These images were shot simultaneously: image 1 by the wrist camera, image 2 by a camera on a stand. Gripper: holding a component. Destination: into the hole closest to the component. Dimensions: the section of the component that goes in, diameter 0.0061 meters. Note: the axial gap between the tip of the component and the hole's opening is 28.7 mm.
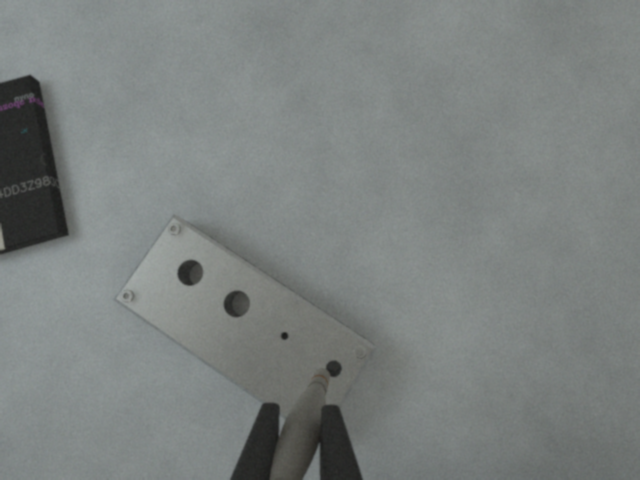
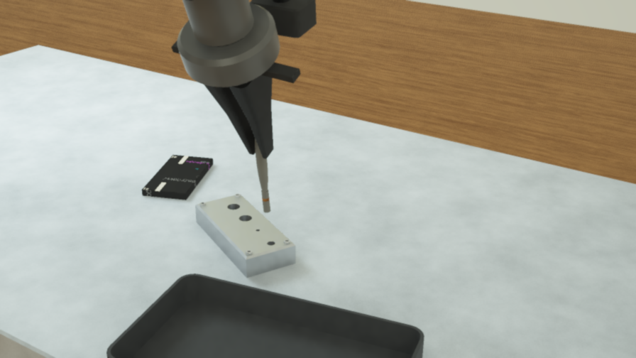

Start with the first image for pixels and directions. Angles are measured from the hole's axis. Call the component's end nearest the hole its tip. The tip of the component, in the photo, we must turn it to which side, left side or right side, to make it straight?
left
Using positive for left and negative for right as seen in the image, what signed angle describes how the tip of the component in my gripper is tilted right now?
-4°
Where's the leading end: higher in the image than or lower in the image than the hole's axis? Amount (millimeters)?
2.1 mm higher
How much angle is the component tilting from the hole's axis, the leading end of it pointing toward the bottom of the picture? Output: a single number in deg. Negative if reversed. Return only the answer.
-2
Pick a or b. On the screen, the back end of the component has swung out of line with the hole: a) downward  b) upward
a
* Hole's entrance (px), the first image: [333, 368]
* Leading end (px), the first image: [321, 376]
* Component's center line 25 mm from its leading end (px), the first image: [314, 396]
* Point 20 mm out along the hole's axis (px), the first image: [334, 378]
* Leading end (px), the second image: [267, 211]
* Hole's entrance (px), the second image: [271, 243]
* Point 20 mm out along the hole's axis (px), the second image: [270, 222]
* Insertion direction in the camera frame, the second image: [-0.01, 0.90, 0.44]
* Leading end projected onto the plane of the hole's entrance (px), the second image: [267, 240]
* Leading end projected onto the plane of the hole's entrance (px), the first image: [323, 363]
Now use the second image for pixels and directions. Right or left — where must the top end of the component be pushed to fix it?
It must be pushed to the right.
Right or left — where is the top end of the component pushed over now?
It is pushed over to the left.
